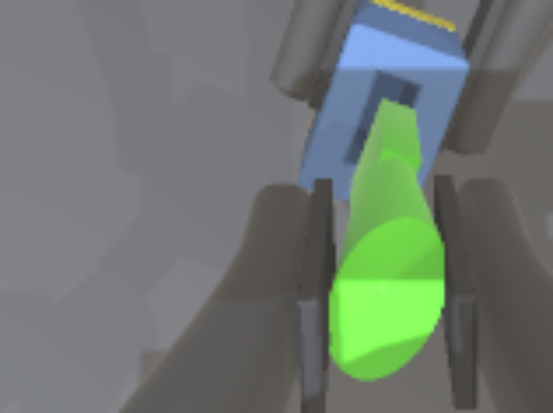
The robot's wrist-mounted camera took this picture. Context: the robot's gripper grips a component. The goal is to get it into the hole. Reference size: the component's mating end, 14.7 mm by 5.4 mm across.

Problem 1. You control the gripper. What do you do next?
It's lined up and straight, so guide it straight in.

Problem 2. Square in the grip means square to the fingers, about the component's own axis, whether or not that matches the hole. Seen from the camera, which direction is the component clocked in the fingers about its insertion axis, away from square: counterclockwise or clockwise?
clockwise

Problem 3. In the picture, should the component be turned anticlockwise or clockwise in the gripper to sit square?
anticlockwise
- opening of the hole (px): (382, 125)
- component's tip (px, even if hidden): (382, 145)
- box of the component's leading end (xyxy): [352, 99, 413, 189]
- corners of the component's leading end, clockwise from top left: (382, 99), (413, 110), (383, 189), (352, 179)
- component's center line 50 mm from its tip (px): (385, 283)
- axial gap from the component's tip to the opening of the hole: 10.0 mm
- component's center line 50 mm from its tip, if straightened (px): (386, 282)
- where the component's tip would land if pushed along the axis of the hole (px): (382, 126)
